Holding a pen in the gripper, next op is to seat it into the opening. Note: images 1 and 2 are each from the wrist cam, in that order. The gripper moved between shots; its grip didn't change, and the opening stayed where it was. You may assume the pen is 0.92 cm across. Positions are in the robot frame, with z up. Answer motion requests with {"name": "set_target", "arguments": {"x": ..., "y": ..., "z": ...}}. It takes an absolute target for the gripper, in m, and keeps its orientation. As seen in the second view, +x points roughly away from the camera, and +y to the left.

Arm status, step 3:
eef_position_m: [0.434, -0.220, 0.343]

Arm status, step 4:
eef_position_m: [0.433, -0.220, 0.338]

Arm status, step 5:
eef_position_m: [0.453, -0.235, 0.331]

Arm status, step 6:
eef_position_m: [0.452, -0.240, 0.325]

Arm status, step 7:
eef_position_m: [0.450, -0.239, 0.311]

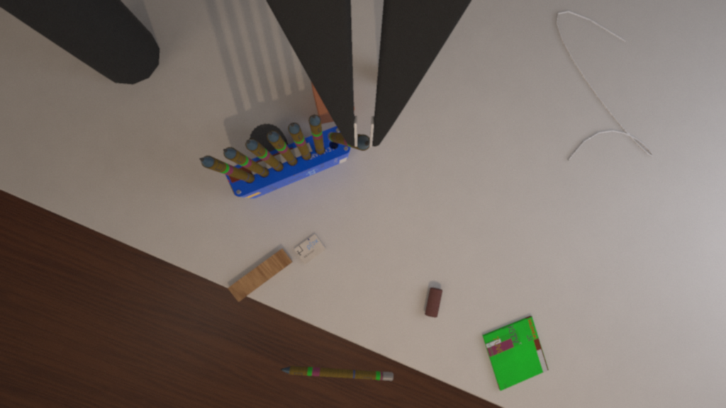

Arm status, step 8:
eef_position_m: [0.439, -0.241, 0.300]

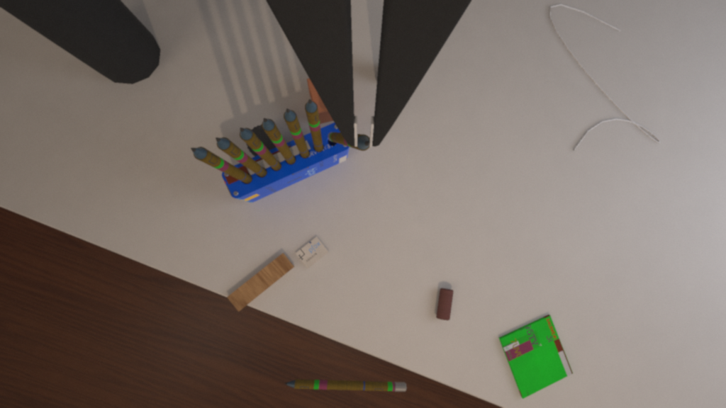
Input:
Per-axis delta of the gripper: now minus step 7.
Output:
[-0.011, -0.002, -0.011]
